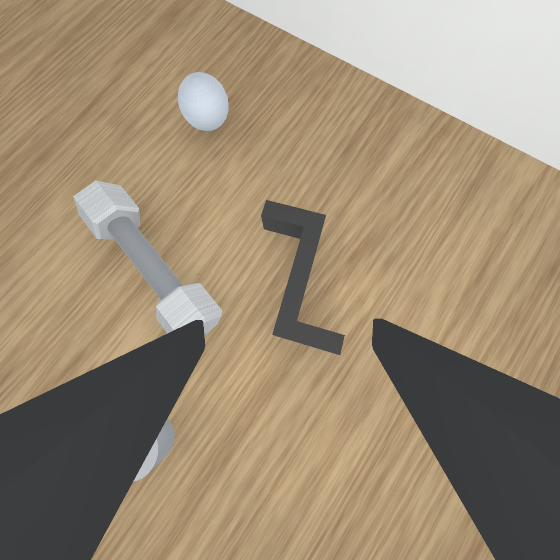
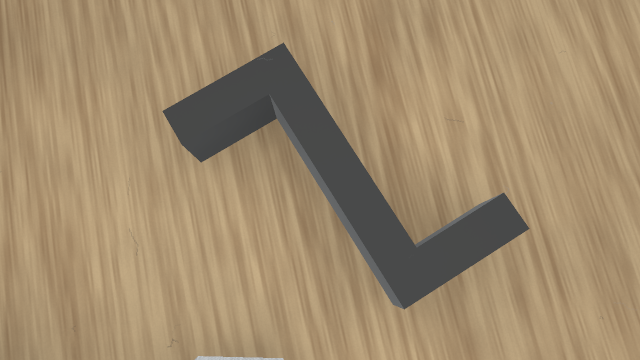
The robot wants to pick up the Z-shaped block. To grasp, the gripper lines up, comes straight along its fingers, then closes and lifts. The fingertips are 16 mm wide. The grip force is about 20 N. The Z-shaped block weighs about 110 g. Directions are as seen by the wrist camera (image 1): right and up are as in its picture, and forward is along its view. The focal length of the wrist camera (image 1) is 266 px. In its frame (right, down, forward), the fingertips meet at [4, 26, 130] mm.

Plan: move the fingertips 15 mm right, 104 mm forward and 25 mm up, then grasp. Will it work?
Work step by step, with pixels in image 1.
Open fingertips: [254, 281] and [348, 280]
Their height above the table: 41 mm
Way in: clear.
Between the pads: nothing. They close 6 mm short of it.
Answer: No

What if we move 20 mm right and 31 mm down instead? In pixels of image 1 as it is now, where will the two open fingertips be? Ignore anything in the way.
[245, 396] and [414, 396]

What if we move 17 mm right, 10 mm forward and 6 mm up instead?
[241, 317] and [398, 316]

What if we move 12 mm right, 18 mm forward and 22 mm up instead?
[234, 287] and [382, 285]

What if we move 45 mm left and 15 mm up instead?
[112, 303] and [278, 301]
